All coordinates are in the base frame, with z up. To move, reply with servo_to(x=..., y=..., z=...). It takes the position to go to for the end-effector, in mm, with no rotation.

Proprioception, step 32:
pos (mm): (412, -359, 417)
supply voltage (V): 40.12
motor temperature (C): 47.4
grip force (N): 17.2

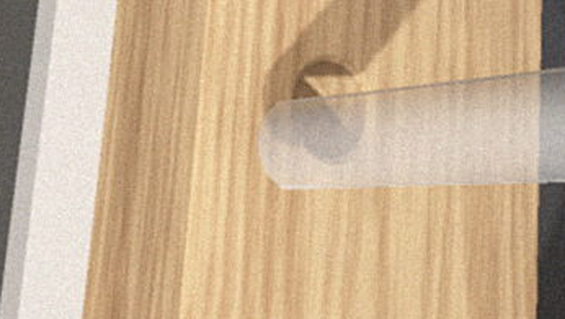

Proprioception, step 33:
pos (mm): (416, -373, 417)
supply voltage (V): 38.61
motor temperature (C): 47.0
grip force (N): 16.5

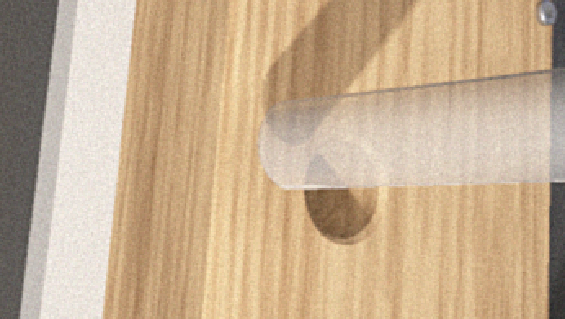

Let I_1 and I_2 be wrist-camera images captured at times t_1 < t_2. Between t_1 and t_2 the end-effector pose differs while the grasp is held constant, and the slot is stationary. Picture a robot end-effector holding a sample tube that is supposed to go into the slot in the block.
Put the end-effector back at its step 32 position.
servo_to(x=412, y=-359, z=417)
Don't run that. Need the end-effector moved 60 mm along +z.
servo_to(x=416, y=-373, z=477)
